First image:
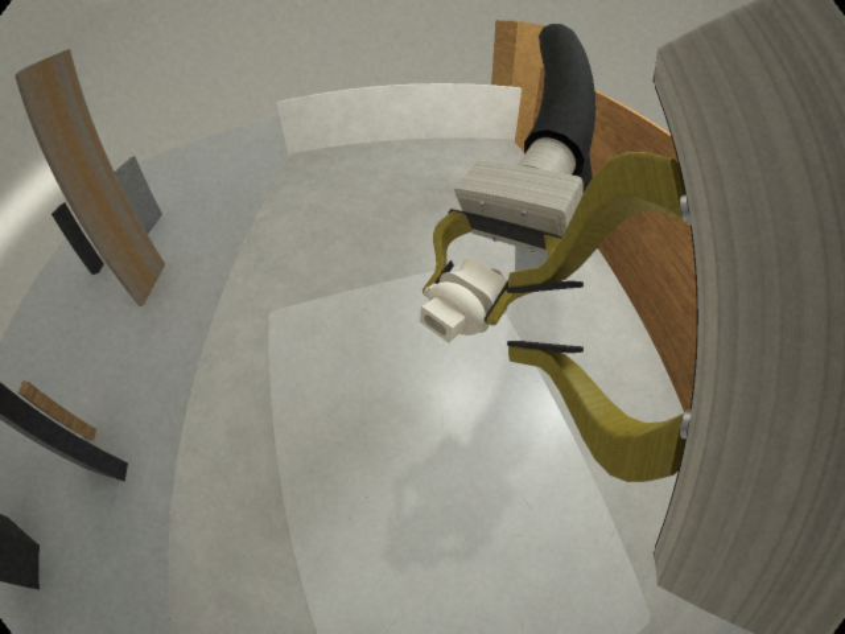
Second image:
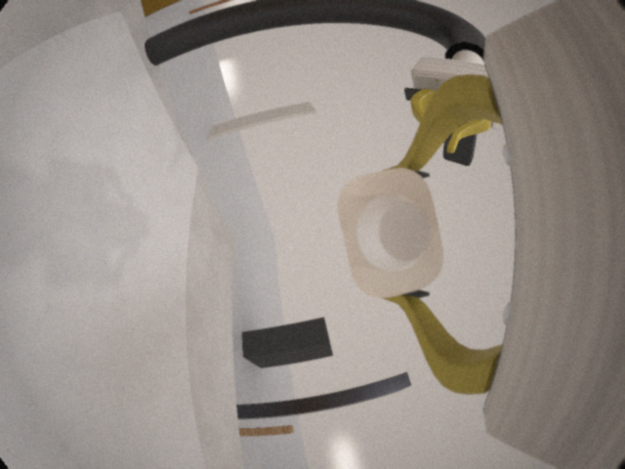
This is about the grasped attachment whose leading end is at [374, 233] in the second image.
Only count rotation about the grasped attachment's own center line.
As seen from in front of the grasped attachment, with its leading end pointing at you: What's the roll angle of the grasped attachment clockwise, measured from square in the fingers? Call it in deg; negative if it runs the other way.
12.7
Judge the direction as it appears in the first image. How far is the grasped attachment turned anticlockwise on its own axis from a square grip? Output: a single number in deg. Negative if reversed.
-12.7
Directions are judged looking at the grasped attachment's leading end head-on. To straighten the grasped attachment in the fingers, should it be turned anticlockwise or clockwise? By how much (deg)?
anticlockwise, 12.7 deg
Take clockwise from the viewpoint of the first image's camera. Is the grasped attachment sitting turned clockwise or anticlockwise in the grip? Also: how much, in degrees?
clockwise, 12.7 deg
